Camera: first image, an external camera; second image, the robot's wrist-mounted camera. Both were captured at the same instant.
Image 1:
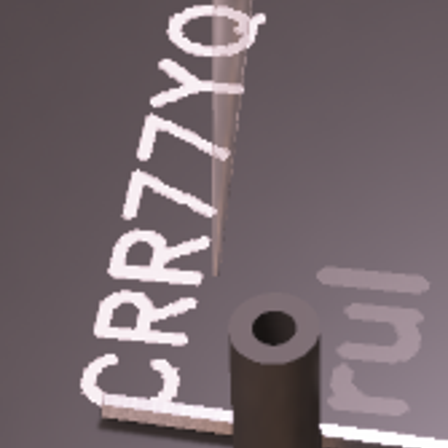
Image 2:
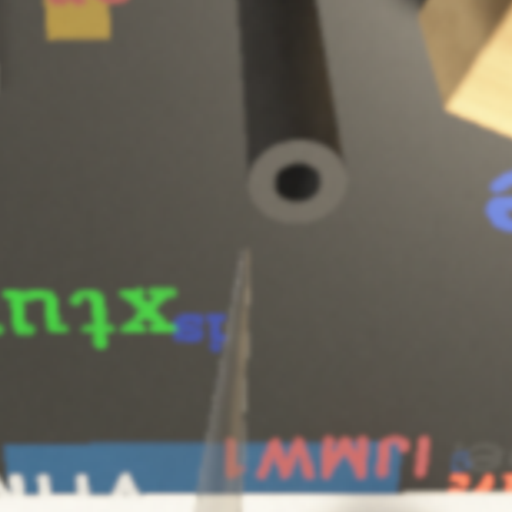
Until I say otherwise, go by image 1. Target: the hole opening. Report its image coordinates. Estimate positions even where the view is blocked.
(274, 328)

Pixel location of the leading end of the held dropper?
(215, 274)

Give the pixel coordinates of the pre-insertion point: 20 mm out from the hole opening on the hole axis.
(271, 227)

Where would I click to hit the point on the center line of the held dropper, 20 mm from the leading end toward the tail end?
(222, 163)

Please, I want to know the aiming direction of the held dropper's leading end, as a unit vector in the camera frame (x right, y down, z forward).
[-0.11, 0.79, 0.61]

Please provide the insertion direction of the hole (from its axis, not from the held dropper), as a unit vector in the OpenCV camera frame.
[-0.04, 0.73, 0.68]

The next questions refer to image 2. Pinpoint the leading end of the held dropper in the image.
(245, 252)

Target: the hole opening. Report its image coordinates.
(297, 182)

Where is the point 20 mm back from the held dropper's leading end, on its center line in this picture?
(235, 351)

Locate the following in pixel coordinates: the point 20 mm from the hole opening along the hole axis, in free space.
(309, 284)

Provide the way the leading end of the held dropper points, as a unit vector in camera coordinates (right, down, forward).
[0.10, -0.49, 0.87]

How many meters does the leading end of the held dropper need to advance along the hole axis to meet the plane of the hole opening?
0.0022 m

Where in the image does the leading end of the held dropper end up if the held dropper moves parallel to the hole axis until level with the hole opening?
(245, 241)

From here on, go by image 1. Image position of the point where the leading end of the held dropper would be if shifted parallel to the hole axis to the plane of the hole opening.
(215, 284)

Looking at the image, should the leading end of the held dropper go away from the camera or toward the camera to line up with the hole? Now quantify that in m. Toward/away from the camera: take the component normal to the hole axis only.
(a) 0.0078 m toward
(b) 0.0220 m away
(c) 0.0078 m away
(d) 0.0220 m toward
a

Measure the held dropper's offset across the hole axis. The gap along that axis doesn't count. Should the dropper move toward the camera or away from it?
toward

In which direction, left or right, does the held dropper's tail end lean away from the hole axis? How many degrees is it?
Right, 4°

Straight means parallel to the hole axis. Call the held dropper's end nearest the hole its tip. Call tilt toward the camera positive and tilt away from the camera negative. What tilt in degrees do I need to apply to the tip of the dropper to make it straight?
-5°
